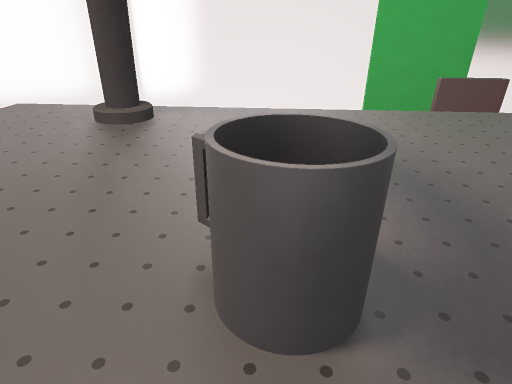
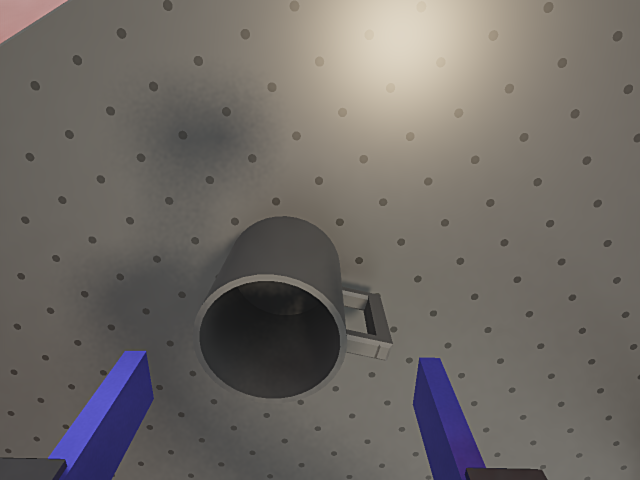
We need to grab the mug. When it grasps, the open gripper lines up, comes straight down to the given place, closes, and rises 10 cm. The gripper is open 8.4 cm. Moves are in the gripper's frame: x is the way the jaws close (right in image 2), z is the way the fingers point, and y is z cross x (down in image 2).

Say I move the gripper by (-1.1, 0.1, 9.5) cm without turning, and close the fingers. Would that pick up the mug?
No
